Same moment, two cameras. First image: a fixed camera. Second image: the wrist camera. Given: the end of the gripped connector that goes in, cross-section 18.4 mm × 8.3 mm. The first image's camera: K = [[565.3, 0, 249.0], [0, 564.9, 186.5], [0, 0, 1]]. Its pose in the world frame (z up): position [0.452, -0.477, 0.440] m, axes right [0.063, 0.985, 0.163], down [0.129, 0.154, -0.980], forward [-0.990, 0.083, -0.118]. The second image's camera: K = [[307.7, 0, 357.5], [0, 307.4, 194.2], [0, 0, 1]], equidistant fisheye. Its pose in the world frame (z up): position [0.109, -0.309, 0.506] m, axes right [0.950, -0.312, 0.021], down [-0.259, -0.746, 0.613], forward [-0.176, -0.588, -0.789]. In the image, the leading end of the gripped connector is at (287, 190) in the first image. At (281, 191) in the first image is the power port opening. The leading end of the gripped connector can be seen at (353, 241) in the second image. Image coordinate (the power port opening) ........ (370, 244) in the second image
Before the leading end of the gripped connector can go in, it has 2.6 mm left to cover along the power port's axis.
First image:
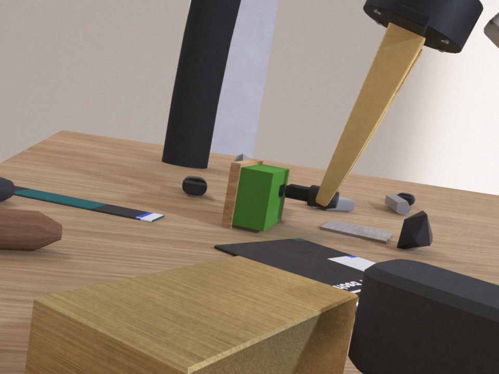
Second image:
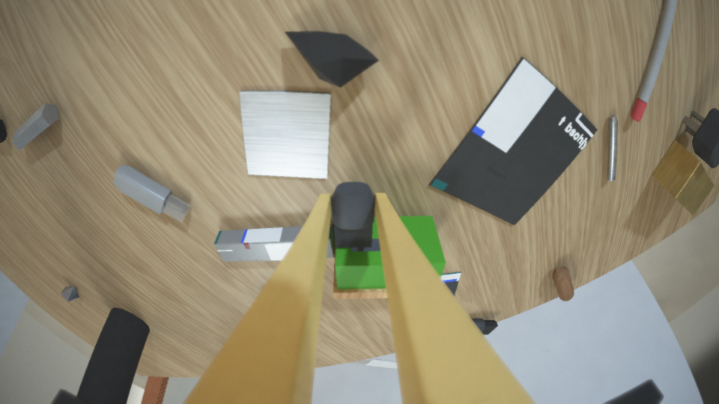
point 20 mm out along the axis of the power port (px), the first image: (310, 196)
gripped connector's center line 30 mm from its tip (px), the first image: (331, 199)
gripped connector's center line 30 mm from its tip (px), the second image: (353, 196)
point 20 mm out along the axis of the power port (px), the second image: (371, 216)
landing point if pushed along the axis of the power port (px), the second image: (353, 245)
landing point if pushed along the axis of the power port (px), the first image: (284, 189)

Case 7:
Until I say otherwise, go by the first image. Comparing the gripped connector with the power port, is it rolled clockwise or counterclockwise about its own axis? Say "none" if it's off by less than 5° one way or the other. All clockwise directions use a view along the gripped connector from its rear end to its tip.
none

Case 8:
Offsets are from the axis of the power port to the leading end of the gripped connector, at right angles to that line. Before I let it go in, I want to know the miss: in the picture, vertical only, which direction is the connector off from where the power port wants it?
Up

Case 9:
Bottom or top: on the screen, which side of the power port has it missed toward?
top

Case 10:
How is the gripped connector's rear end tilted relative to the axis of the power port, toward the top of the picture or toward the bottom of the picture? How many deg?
0.0°

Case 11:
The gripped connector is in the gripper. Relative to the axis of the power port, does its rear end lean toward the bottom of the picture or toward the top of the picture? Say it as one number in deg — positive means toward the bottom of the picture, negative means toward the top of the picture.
0.0

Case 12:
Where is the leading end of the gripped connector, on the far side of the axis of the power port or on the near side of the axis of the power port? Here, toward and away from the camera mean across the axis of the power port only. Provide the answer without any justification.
far side

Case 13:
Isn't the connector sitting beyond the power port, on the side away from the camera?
Yes
